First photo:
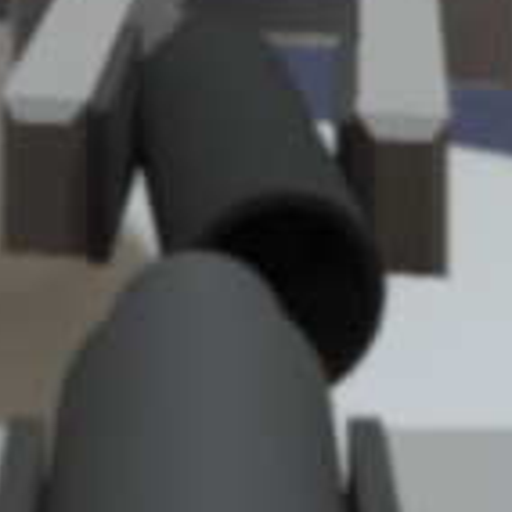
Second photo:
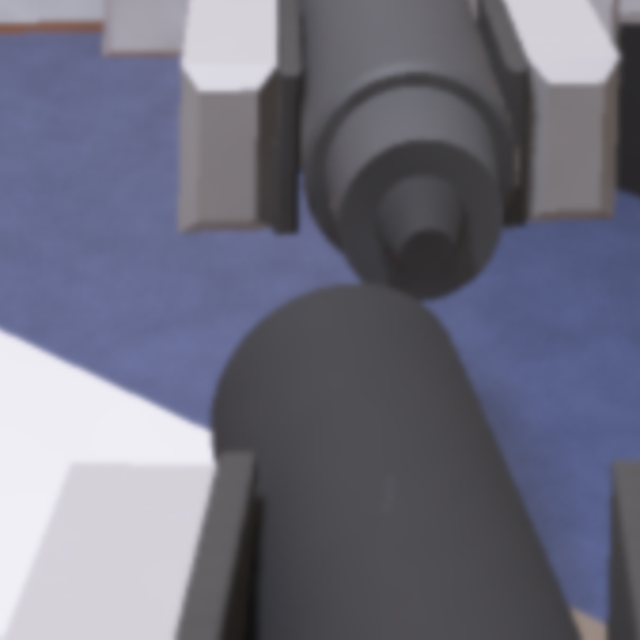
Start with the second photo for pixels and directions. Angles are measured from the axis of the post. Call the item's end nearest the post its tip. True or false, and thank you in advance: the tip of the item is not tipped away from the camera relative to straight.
True
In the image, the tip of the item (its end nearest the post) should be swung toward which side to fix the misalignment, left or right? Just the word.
right
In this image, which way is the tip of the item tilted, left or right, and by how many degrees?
Left, 7 degrees
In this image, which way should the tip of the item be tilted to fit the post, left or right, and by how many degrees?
Right, 7 degrees
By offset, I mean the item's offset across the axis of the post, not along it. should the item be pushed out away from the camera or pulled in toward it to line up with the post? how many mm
pulled in toward the camera, 4.0 mm
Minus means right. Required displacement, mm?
-7.4 mm
